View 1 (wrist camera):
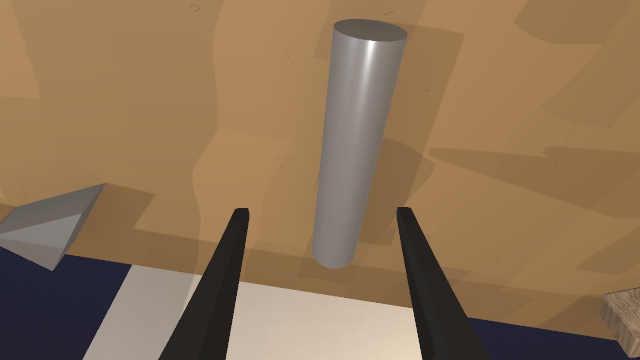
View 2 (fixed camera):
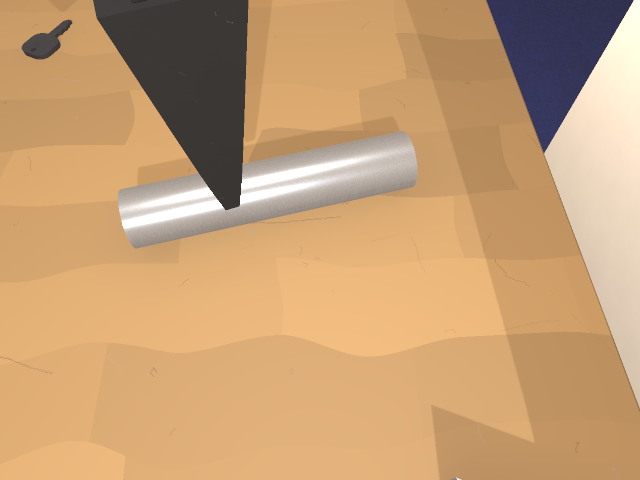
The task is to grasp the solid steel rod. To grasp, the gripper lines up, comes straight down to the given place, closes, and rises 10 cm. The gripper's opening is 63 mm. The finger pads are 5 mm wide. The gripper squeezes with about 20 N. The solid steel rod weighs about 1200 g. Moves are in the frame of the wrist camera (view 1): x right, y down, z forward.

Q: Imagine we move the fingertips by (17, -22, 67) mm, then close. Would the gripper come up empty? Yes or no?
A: No
